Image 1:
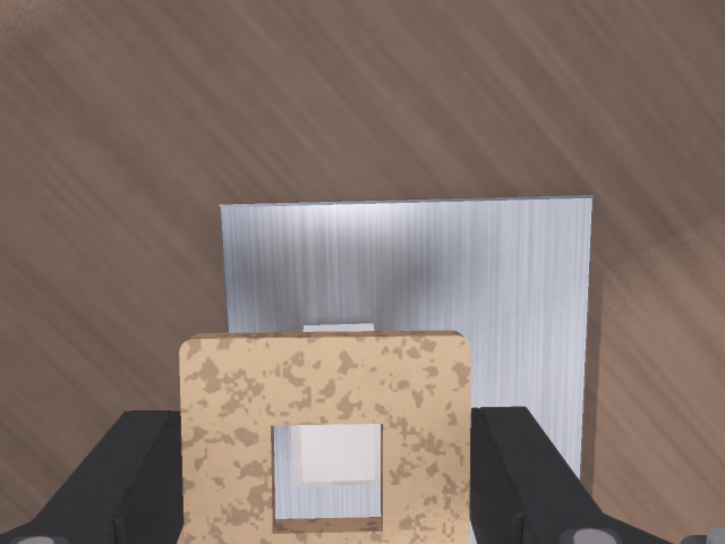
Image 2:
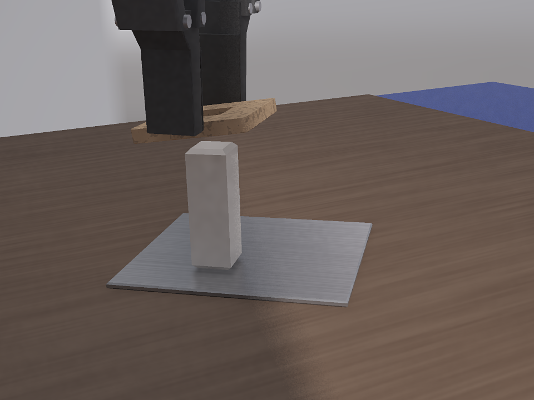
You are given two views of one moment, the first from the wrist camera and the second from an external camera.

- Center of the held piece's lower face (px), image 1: (327, 466)
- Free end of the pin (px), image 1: (337, 447)
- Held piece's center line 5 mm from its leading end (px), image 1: (327, 477)
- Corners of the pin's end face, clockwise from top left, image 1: (299, 414), (373, 412), (375, 479), (302, 482)
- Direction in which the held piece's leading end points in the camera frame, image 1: [-0.04, -0.09, 1.00]
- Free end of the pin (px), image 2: (211, 145)
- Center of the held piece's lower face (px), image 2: (208, 126)
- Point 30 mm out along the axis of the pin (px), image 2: (208, 74)
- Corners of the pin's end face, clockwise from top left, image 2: (190, 148), (201, 140), (231, 141), (222, 149)
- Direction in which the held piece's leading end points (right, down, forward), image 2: [0.15, 0.96, 0.26]
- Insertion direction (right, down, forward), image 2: [0.03, 0.95, 0.30]
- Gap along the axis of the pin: 8.3 mm
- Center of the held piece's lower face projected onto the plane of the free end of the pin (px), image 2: (209, 145)
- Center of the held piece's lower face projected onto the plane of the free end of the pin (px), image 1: (328, 445)

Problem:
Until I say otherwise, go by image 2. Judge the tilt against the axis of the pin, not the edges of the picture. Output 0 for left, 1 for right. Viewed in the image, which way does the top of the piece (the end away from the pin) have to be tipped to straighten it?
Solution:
1

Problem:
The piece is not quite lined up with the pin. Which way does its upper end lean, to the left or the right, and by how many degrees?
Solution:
To the left, 7°

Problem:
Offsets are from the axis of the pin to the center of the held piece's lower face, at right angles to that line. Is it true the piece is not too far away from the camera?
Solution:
Yes

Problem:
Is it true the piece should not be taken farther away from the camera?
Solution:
No

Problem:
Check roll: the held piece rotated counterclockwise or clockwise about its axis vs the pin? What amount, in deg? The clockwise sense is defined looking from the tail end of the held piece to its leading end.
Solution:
1 degree clockwise

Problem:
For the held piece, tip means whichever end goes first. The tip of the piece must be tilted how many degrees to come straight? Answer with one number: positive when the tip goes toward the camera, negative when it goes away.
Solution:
-3°

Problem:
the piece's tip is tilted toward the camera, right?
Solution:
yes
